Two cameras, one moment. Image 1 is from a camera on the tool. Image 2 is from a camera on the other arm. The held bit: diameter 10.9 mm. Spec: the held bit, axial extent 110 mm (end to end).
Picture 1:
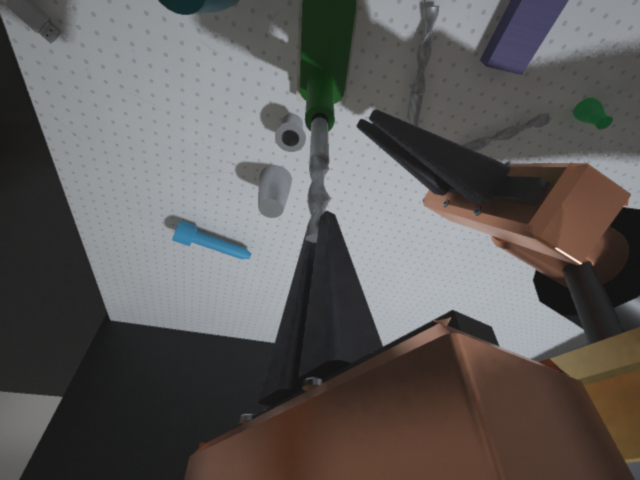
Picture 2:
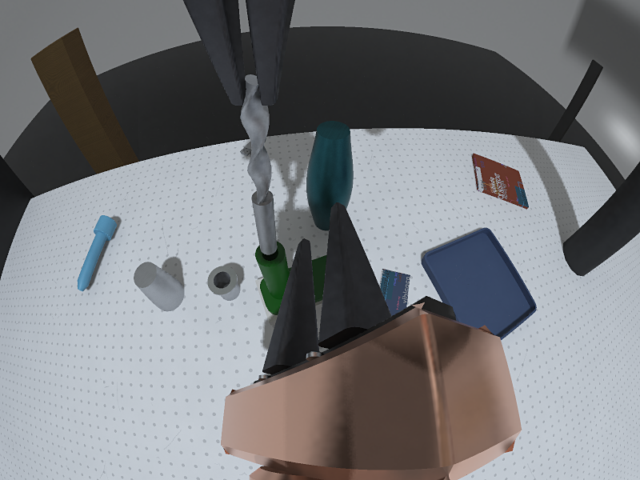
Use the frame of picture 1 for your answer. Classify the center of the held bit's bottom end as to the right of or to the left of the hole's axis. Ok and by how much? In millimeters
Left, 0.1 mm

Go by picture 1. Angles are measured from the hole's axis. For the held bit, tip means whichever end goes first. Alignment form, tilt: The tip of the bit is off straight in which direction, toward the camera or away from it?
The tip is off straight by 4° away from the camera.

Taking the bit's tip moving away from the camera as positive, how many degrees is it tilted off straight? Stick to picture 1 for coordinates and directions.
4°
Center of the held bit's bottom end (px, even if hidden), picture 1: [319, 125]
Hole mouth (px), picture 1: [319, 120]
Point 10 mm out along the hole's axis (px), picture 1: [319, 127]
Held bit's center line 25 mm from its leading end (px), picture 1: [319, 142]
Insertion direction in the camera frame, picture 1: [0.00, -0.73, 0.68]
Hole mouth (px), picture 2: [270, 253]
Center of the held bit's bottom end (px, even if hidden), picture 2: [268, 248]
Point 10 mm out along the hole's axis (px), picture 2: [267, 245]
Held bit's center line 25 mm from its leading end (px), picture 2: [265, 225]
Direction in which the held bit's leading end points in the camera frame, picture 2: [-0.09, 0.55, 0.83]
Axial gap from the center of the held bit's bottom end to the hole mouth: 6.6 mm
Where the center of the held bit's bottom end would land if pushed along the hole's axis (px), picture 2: [270, 253]
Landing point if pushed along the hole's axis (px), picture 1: [319, 120]
